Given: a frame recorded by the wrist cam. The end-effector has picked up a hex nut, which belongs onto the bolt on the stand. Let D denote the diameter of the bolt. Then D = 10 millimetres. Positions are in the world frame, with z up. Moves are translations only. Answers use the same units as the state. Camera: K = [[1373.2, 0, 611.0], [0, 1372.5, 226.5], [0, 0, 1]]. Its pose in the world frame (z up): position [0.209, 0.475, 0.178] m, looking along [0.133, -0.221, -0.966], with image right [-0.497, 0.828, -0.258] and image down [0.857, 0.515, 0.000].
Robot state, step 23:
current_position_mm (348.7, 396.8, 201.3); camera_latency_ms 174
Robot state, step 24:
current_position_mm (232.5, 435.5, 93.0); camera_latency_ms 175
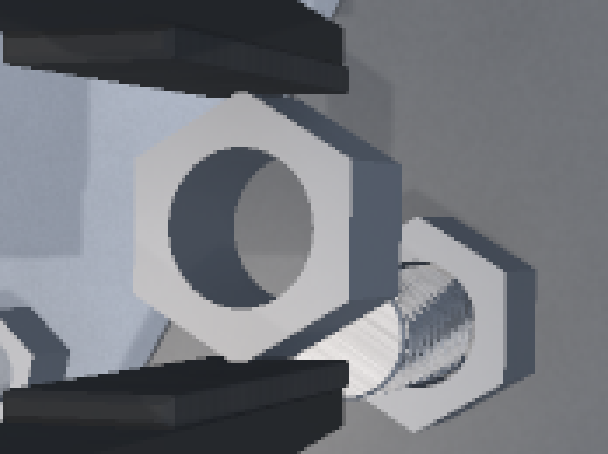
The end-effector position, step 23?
(348.7, 396.8, 201.3)
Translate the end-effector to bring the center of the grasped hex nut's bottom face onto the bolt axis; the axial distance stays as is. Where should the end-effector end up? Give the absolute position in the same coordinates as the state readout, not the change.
(239.0, 440.8, 93.0)
